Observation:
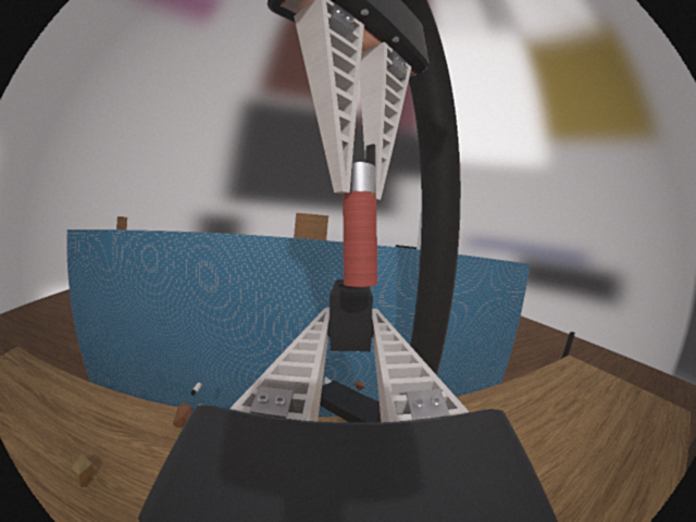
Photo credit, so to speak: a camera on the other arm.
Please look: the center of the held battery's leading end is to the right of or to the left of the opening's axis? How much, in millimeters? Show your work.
Tip at (360, 284), opening at (350, 285)
Gap along the axis ≈ 11.5 mm
Pushed straight in, it lands at (360, 305)
Its miss has a component of 9.3 px to the right
Scale that way ≈ 1.51 px/mm
Offset = 9.3 / 1.51 = 6.2 mm
So: right, 6.2 mm
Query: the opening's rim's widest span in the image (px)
24 px
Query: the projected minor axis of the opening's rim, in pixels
5 px
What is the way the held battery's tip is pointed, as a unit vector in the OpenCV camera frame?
[0.01, 1.00, 0.07]
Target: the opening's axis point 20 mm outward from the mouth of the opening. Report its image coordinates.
(351, 259)
